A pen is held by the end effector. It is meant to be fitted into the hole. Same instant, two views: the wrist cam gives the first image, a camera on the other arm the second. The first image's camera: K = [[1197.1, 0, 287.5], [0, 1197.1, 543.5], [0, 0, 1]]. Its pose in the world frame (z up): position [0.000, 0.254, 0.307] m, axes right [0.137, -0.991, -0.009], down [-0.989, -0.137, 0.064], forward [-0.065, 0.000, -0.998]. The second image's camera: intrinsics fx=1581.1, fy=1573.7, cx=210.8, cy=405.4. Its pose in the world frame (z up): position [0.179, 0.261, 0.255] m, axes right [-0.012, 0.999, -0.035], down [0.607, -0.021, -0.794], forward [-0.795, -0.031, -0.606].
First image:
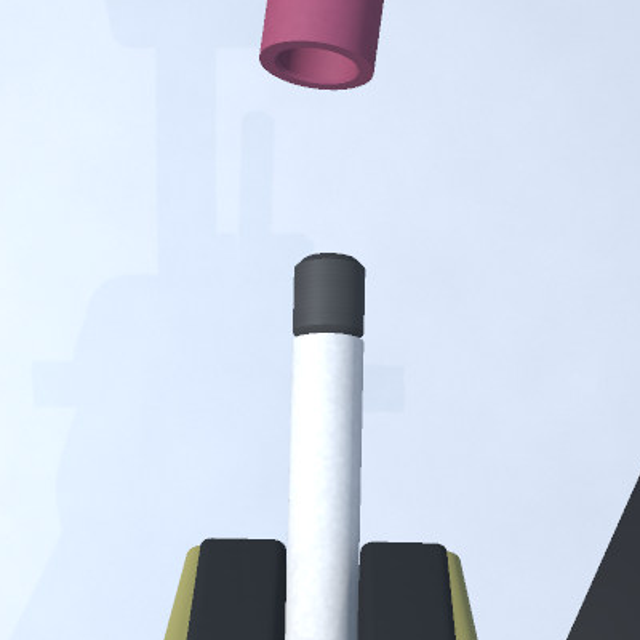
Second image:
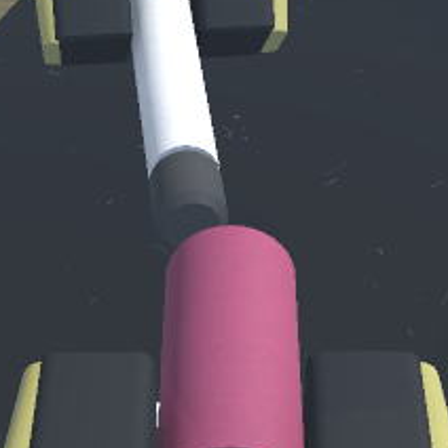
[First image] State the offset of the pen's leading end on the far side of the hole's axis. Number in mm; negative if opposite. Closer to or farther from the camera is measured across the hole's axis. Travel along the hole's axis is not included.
7.1
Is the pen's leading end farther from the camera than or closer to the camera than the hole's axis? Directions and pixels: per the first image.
Farther
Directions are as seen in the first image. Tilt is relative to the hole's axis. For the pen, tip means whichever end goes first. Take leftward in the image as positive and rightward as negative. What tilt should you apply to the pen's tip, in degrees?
-6°
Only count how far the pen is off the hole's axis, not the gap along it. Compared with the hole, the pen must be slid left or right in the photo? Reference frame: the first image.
Left
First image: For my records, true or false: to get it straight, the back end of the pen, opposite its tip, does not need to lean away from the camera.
False
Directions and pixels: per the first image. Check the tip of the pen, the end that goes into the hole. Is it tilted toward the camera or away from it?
Away from it
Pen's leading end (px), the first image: [329, 261]
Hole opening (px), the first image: [316, 66]
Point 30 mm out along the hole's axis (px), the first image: [279, 329]
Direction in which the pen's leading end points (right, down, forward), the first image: [0.02, -1.00, 0.06]
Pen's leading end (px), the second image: [192, 225]
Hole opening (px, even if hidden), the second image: [230, 278]
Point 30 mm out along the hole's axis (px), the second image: [230, 123]
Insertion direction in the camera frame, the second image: [-0.01, 0.66, -0.75]
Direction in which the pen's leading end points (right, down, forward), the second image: [0.10, 0.70, -0.71]
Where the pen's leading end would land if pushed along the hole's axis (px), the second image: [188, 334]
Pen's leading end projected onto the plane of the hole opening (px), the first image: [352, 95]
